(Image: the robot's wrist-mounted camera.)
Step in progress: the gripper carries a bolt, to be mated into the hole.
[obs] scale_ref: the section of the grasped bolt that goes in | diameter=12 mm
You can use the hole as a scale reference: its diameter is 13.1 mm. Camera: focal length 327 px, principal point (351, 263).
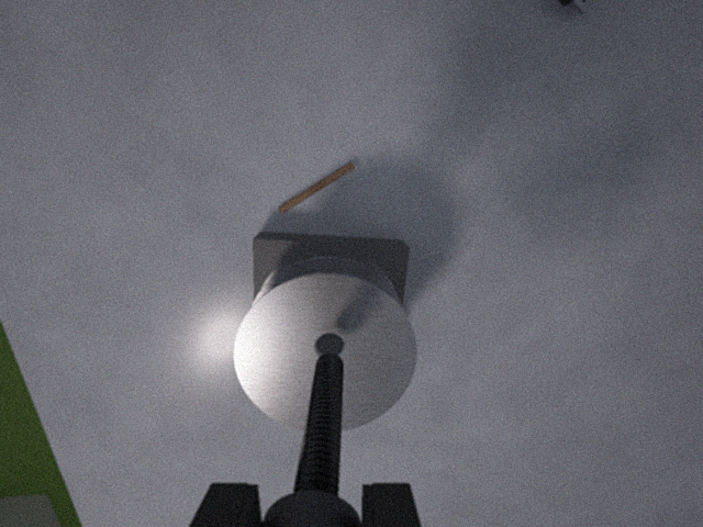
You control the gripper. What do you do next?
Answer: Swing the bolt's tail end 3° right, pivoting on its tip. Move the bolt 1.0 mm farther from the camera. Then guide it straight in.
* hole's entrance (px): (330, 346)
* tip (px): (329, 364)
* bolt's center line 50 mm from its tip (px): (318, 472)
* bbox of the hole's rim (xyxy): [316, 334, 344, 358]
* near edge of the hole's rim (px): (330, 334)
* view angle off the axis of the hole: 32°
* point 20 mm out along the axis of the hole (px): (329, 373)
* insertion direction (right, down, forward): [-0.05, -0.30, 0.95]
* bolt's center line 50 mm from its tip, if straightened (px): (327, 473)
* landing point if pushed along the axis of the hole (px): (330, 344)
